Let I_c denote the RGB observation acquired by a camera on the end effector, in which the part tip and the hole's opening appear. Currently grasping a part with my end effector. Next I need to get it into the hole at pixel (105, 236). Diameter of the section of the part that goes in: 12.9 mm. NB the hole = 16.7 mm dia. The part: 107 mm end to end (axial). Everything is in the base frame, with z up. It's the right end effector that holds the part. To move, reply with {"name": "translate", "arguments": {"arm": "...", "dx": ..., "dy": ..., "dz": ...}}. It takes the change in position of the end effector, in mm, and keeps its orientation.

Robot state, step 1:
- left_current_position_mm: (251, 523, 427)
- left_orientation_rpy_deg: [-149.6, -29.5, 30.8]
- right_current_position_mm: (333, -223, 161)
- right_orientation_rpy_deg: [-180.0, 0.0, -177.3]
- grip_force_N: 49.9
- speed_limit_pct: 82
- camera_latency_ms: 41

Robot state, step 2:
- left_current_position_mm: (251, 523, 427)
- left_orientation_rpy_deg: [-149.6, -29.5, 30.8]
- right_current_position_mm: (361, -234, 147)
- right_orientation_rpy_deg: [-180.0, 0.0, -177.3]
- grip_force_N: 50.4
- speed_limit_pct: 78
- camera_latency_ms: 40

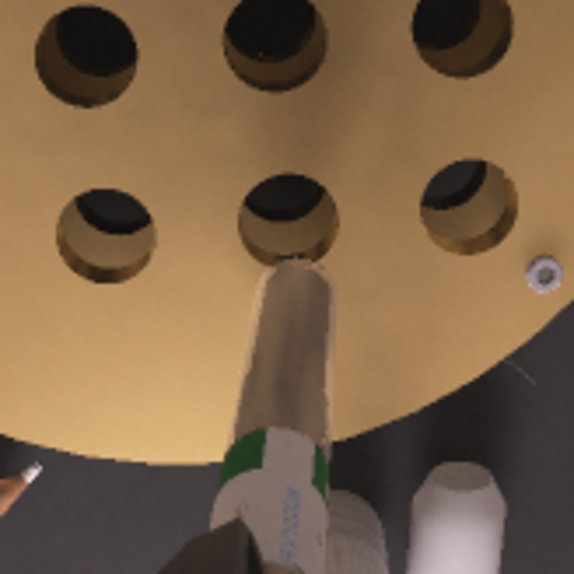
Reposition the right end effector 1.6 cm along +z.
{"name": "translate", "arguments": {"arm": "right", "dx": 0, "dy": 0, "dz": 16}}
